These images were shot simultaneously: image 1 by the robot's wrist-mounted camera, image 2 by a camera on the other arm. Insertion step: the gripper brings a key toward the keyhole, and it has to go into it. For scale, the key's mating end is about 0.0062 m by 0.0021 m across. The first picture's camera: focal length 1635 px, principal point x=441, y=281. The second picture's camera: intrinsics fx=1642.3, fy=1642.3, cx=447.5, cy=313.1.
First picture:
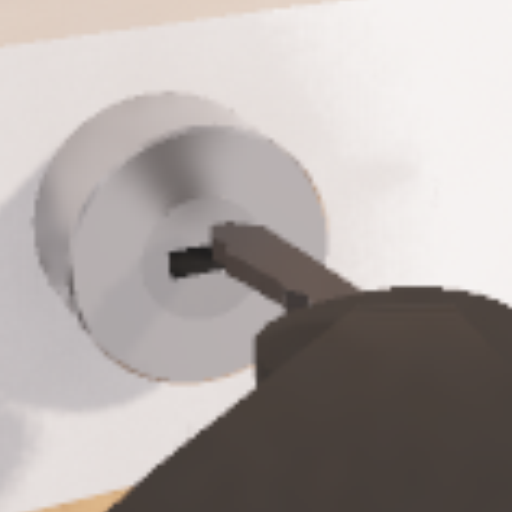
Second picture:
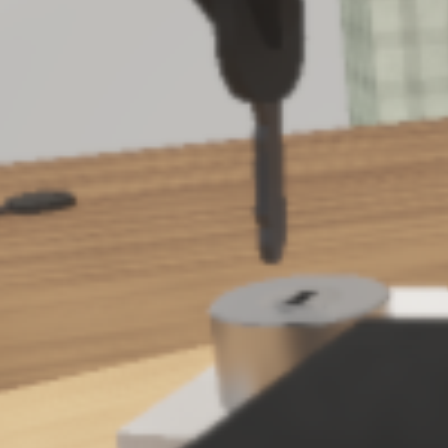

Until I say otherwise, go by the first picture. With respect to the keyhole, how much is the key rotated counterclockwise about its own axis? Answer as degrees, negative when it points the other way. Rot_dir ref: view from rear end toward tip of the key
-1
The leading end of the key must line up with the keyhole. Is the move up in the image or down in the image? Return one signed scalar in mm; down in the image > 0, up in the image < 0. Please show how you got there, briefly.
Tip at x=219, y=234, keyhole at x=204, y=259
Gap along the axis ≈ 5.1 mm
Pushed straight in, it lands at x=201, y=218
Its miss has a component of 40.8 px up in the image
Scale that way ≈ 10.03 px/mm
Offset = 40.8 / 10.03 = 4.1 mm
Final answer: +4.1
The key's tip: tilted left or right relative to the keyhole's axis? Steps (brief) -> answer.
Tip at x=219, y=234
20 mm back along its center line: x=322, y=305
If it were straight, that would be at x=300, y=308
The difference has a component of 23.4 px right
At about 11.66 px/mm, that's 23.4 / 11.66 = 2.0 mm
Its rear end leans asin(2.0 / 20) = 6° that way, so its tip points left
Final answer: left
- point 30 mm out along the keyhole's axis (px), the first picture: x=324, y=377
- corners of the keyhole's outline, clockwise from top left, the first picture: x=167, y=252, x=237, y=238, x=239, y=265, x=170, y=279
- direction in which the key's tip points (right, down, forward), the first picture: [-0.53, -0.31, 0.79]
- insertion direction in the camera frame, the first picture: [-0.44, -0.32, 0.84]
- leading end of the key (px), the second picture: x=271, y=262
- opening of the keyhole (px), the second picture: x=300, y=298
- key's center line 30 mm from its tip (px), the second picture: x=262, y=47
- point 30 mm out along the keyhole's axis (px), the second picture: x=280, y=86
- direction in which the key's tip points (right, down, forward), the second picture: [0.02, 0.98, 0.19]
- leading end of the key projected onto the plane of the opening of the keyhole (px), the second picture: x=274, y=296
